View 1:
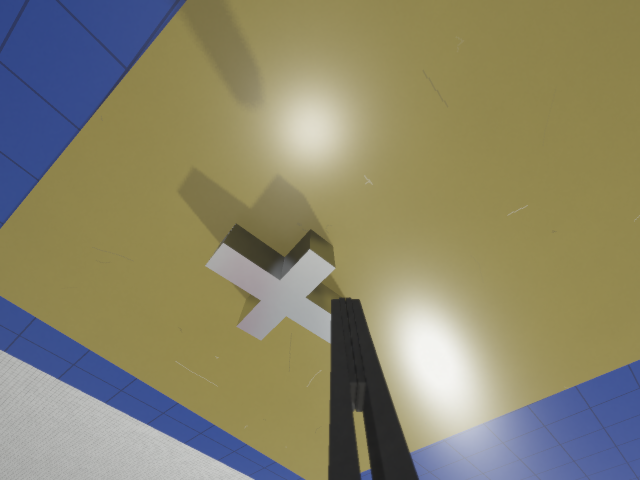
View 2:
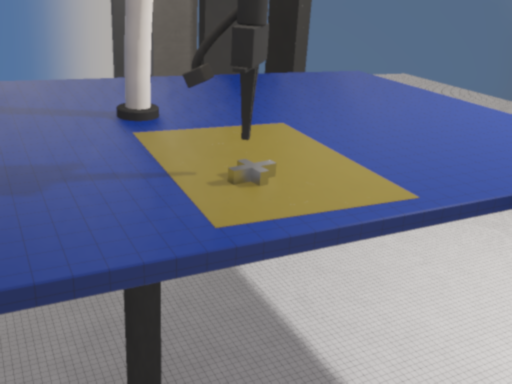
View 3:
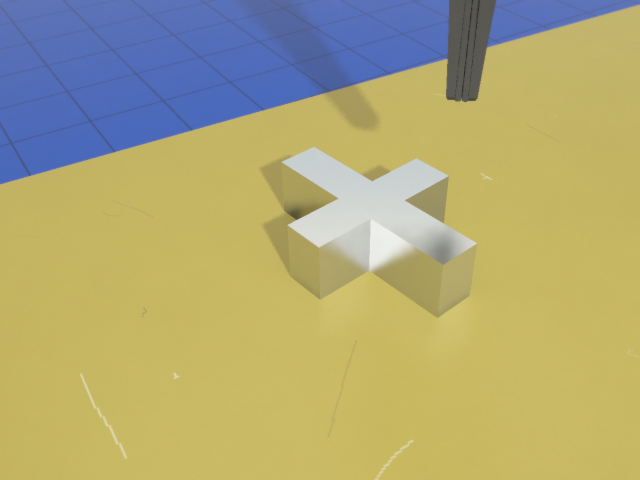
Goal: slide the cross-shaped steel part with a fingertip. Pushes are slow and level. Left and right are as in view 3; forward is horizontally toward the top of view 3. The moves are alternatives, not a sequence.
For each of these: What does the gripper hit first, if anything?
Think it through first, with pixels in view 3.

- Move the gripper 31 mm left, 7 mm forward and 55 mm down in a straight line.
Path of the gripper's tip: [461, 93] to [364, 214]
Height above the table: 54 mm to -1 mm
After 37 mm, a finger hits the cross-shaped steel part at [402, 176].
Answer: The cross-shaped steel part

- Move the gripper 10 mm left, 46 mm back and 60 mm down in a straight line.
Path of the gripper's tip: [461, 93] to [434, 318]
Height above the table: 54 mm to -5 mm
After 42 mm, a finger hits the cross-shaped steel part at [444, 225].
Answer: The cross-shaped steel part

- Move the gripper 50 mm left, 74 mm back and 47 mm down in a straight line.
Path of the gripper's tip: [461, 93] to [316, 353]
Height above the table: 54 mm to 8 mm
Nothing is in the way.
Answer: Nothing
